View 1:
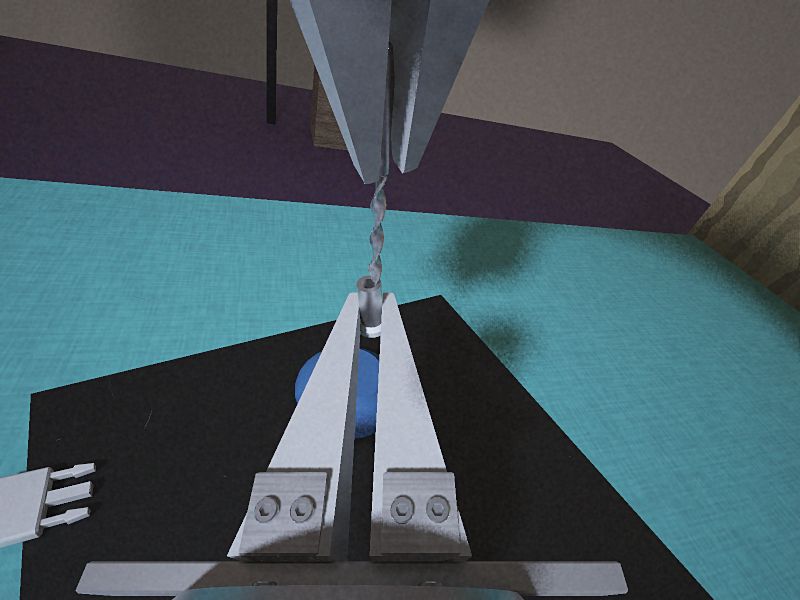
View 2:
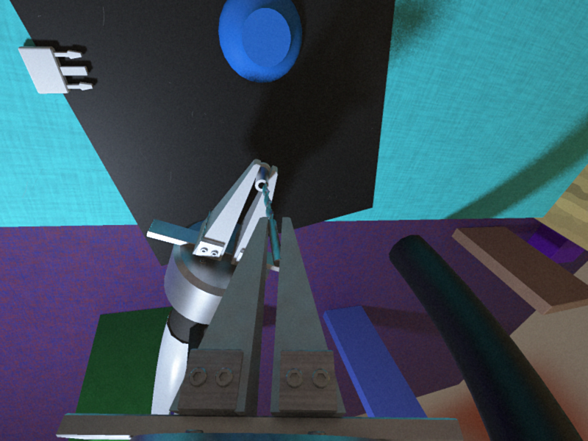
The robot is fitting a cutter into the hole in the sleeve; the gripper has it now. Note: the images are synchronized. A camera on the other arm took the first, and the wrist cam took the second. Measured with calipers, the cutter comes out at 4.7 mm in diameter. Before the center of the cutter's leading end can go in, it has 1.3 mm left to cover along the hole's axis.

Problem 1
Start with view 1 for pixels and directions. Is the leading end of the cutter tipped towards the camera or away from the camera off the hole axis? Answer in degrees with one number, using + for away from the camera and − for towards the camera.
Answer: -2

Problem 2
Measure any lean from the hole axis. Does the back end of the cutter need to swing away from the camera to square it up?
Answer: No

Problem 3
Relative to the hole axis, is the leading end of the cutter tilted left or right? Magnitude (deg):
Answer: 5 degrees left

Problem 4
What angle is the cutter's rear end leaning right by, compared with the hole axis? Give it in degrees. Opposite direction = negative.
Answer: 5

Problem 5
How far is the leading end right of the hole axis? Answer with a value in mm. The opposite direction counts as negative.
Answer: 2.0

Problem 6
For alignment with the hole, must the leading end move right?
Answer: no

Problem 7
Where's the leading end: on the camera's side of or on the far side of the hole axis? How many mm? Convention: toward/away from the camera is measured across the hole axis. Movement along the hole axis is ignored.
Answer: 0.7 mm to the far side

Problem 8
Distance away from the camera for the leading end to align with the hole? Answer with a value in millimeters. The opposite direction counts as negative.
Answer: -0.7
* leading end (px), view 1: (374, 279)
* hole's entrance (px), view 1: (368, 283)
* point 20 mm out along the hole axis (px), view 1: (365, 236)
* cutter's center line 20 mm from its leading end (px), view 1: (377, 229)
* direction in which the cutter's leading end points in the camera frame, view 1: [-0.08, 0.73, 0.68]
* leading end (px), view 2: (265, 186)
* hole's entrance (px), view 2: (262, 185)
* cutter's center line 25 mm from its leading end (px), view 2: (269, 208)
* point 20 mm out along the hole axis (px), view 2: (261, 202)
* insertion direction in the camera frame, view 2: [-0.07, -0.59, 0.80]
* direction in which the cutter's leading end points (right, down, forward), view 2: [-0.17, -0.59, 0.79]
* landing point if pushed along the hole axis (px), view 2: (265, 185)
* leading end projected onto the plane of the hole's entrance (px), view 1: (374, 281)
